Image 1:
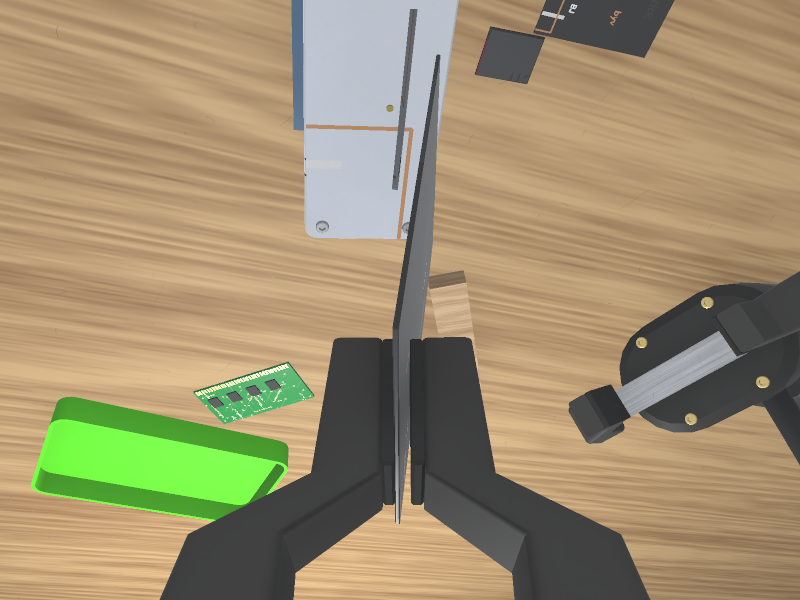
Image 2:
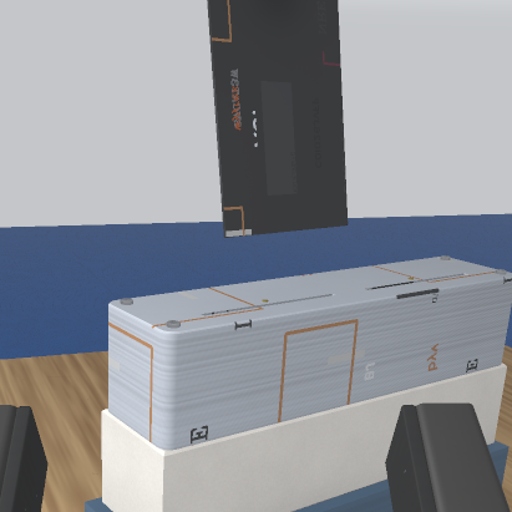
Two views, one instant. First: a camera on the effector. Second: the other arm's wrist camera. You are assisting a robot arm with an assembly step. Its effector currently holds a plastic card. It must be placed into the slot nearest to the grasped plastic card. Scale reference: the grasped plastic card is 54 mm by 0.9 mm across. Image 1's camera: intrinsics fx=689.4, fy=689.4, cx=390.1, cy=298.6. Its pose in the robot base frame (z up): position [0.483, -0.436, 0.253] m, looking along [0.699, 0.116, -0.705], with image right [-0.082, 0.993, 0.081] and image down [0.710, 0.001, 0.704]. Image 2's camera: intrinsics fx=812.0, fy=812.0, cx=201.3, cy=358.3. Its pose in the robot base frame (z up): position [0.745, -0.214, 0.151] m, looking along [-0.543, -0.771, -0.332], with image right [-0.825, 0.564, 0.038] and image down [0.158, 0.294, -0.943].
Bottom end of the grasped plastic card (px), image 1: [434, 157]
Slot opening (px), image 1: [403, 108]
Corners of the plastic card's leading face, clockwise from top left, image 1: [436, 60], [440, 60], [433, 236], [430, 236]
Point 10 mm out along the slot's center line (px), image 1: [406, 127]
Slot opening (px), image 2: [272, 304]
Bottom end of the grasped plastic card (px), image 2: [290, 231]
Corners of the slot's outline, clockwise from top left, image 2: [202, 313], [331, 293], [335, 295], [205, 315]
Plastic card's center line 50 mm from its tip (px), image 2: [280, 63]
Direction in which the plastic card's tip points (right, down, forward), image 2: [0.08, 0.98, 0.17]
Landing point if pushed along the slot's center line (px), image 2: [284, 308]
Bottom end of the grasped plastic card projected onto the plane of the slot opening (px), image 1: [423, 107]
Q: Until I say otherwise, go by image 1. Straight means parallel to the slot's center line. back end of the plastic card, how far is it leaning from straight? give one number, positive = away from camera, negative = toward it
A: -3°
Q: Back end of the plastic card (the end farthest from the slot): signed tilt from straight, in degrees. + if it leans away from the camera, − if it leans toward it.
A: -3°
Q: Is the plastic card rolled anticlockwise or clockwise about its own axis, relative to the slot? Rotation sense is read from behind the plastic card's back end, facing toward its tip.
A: Anticlockwise
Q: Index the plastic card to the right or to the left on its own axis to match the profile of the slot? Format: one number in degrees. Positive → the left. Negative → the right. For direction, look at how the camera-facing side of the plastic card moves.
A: -5
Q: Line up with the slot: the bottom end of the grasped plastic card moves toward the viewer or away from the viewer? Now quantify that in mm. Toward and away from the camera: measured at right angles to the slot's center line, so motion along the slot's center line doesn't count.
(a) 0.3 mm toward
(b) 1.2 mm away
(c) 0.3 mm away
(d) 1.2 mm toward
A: d
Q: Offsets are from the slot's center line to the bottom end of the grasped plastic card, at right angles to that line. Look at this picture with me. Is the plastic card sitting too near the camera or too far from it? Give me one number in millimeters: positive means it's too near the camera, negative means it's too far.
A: -1.2 mm
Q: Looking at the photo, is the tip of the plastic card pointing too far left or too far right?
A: It's pointing too far right.
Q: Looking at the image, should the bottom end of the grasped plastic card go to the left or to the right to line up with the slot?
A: Left
